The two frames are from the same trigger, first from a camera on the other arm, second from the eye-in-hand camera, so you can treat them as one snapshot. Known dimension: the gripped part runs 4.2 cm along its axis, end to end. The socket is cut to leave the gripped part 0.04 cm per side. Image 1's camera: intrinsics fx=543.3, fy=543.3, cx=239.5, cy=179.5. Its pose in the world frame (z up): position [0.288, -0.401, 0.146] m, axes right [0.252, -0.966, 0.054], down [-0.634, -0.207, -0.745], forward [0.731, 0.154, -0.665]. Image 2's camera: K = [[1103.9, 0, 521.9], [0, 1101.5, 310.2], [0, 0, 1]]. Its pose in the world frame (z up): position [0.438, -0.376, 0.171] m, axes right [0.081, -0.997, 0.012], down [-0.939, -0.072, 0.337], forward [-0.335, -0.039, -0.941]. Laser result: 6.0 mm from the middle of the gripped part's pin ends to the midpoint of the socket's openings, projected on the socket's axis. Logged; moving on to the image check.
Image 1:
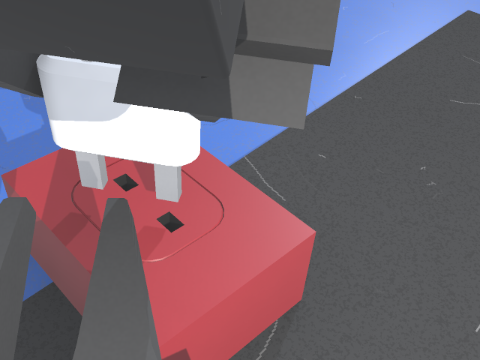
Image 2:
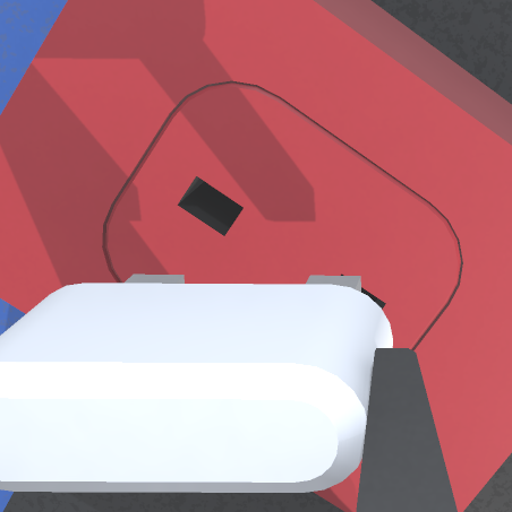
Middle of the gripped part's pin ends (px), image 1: (131, 190)
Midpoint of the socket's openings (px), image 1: (147, 201)
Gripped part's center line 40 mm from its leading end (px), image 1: (118, 67)
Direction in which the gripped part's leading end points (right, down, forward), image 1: [-0.05, 0.74, 0.67]
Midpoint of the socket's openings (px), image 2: (283, 255)
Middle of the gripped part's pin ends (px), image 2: (249, 288)
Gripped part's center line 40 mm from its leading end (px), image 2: (151, 429)
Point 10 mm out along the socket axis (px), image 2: (267, 279)
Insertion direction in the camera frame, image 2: [-0.01, -0.34, 0.94]
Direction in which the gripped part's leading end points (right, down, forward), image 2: [-0.01, -0.34, 0.94]
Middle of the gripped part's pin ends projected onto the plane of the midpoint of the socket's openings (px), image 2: (259, 274)
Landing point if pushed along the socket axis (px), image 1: (133, 205)
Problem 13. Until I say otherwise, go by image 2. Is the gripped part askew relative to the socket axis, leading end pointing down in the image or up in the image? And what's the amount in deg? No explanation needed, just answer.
0°
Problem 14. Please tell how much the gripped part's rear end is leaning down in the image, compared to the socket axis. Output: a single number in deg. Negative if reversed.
0
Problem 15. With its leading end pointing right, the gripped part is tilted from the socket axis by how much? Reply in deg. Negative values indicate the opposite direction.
0
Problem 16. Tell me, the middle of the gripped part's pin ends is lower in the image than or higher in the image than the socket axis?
Lower
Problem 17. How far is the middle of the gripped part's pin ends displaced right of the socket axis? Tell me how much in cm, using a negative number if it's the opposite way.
-0.34
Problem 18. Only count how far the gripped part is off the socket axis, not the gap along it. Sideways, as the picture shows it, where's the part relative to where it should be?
Too far left
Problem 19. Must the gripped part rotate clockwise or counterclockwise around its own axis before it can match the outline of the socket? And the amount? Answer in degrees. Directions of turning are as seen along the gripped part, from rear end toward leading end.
Clockwise, 36°
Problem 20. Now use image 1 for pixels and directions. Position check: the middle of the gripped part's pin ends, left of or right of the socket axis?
Left
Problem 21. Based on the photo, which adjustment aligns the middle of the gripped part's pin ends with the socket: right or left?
Right
